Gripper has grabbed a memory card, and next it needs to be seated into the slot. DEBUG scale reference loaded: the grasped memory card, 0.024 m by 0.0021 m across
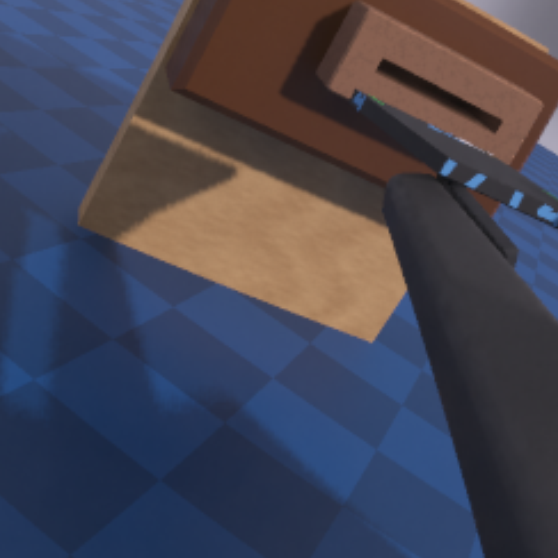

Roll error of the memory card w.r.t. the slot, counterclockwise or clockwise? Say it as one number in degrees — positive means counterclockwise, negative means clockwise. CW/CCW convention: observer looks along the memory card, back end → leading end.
0.9

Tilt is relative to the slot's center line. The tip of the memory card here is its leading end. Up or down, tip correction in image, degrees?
Up 4.0°

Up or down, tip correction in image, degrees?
Up 4.0°

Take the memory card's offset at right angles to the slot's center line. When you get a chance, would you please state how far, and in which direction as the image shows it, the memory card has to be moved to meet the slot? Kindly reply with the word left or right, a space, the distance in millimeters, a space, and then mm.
right 9 mm

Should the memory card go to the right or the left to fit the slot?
It should go to the right.

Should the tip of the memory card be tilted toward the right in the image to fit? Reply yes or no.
yes

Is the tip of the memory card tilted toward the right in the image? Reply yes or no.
no

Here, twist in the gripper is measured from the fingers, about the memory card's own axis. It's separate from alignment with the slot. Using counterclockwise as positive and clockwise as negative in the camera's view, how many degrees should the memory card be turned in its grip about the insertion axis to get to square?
+22.6°

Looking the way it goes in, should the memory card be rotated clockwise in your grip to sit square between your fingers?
No
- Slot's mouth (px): (441, 97)
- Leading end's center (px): (422, 128)
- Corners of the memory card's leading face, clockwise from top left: (354, 88), (490, 153), (483, 165), (347, 101)
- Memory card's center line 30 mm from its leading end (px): (519, 199)
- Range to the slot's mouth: 14.2 cm

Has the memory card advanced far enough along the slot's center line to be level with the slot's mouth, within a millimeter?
No
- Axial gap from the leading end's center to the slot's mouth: 15 mm
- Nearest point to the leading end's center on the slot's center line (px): (477, 128)
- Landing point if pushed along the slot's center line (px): (390, 96)
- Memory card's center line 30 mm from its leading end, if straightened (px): (509, 217)
